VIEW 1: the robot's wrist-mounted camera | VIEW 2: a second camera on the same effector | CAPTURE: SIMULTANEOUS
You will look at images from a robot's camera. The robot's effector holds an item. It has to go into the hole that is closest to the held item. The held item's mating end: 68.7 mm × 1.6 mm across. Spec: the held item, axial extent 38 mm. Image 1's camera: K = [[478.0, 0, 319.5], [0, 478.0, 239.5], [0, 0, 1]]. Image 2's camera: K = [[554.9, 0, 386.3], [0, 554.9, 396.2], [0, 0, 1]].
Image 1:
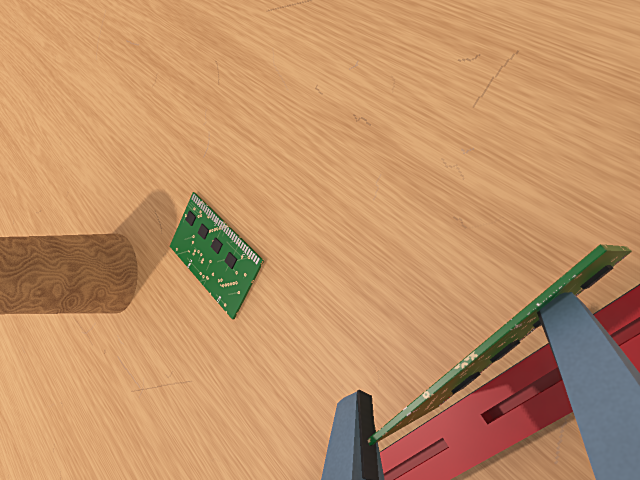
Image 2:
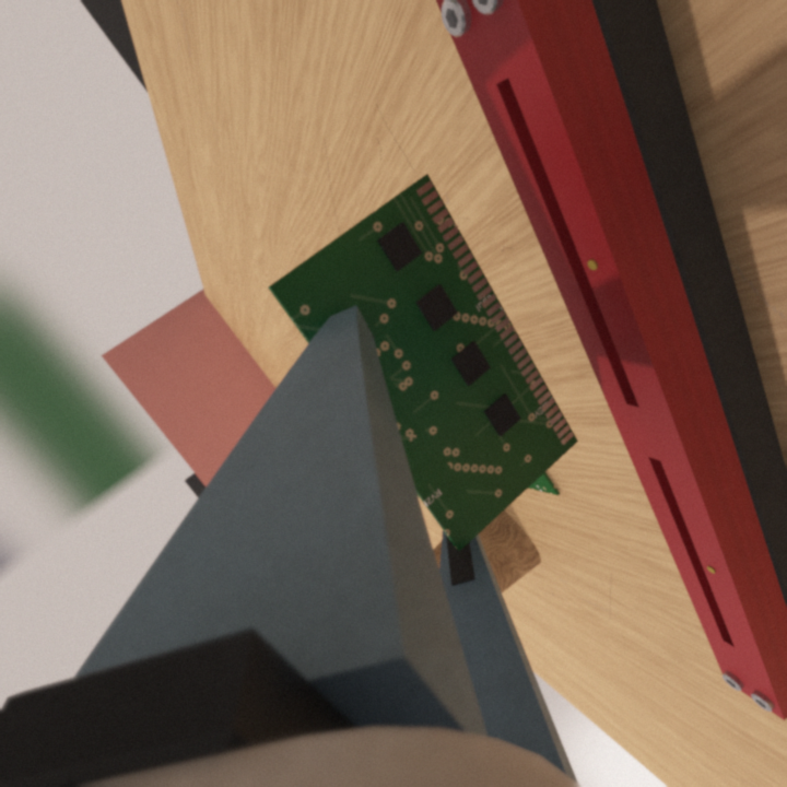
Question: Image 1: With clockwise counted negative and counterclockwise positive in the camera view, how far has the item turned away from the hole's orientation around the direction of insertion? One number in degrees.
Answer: +4°
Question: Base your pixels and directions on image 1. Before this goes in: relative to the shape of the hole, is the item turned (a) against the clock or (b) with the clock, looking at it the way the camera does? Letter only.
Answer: a
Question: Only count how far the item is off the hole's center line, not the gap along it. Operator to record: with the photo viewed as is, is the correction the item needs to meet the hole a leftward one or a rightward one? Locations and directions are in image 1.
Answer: Rightward
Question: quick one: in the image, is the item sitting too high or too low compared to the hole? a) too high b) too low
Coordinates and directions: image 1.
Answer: a
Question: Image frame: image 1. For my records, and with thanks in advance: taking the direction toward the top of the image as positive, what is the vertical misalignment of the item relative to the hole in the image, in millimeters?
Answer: +6 mm
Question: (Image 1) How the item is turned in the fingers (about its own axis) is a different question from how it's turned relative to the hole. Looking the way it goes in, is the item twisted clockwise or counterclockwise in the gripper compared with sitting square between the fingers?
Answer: It's twisted counterclockwise in the gripper.
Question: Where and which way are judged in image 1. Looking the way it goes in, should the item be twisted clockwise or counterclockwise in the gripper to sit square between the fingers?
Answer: It should be twisted clockwise in the gripper.
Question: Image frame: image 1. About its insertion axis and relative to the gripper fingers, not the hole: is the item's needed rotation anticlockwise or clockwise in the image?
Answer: clockwise
